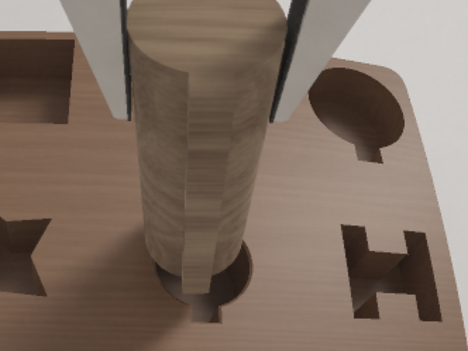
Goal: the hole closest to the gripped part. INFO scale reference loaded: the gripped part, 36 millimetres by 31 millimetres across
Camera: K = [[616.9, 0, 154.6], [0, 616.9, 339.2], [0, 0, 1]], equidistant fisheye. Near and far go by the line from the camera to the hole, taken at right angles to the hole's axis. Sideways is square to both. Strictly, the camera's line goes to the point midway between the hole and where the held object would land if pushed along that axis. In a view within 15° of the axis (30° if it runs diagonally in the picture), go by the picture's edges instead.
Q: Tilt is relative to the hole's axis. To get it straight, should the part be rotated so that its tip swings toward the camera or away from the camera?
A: Toward the camera
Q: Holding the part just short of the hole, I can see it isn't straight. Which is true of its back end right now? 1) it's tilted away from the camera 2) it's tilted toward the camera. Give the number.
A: 2
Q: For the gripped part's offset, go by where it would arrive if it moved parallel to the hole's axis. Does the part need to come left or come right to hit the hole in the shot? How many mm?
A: Right, 6.2 mm
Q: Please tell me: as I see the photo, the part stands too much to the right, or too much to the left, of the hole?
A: Too much to the left
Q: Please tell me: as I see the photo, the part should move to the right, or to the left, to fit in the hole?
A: To the right
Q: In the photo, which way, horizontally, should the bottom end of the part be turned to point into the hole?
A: Left
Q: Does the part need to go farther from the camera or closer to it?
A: Closer to the camera, by 4.5 mm.
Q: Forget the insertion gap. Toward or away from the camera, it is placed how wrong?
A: Too far away from the camera
